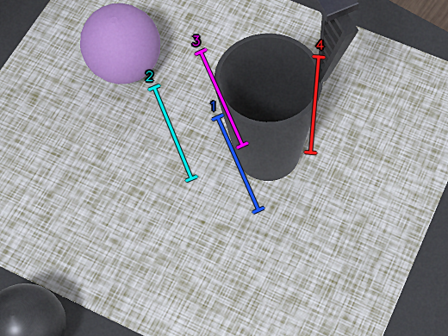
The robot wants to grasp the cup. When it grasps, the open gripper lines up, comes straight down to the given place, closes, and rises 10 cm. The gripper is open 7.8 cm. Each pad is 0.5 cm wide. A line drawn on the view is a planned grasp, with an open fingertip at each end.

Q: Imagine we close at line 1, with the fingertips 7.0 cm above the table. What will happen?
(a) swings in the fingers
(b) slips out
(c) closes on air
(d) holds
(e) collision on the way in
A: e
